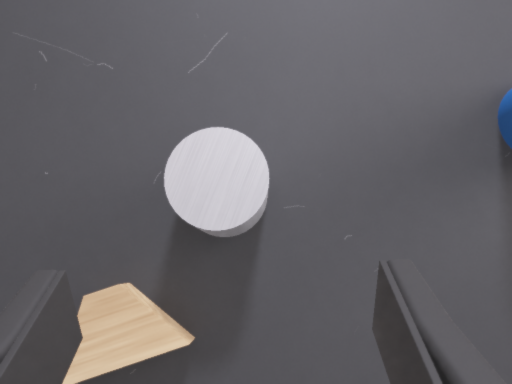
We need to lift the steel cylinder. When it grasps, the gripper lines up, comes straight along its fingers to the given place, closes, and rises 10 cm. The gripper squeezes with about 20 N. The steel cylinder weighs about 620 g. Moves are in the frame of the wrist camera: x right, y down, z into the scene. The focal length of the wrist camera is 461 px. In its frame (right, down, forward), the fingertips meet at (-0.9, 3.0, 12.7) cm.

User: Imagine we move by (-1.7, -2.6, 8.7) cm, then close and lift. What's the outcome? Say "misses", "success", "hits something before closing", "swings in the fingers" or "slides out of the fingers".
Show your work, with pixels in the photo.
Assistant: Open fingertips: (111, 202) and (289, 196)
Their height above the table: 3.4 cm
Way in: clear.
The fingers overlap it by 2.0 cm from their tips.
Width at the pads: 4.5 cm
Once gripped, the pads press on it head-on.
Weight: about 620 g
Center of mass: (221, 187)
The pads can hold that.
Answer: success

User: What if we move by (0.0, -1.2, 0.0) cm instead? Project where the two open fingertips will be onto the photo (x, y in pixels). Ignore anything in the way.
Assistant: (75, 262) and (375, 253)

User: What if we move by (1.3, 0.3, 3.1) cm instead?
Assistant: (150, 291) and (390, 283)

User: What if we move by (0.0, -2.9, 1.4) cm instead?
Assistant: (93, 198) and (363, 190)

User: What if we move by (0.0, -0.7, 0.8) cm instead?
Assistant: (85, 274) and (368, 265)

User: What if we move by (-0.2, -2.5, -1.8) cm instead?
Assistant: (37, 218) and (386, 207)
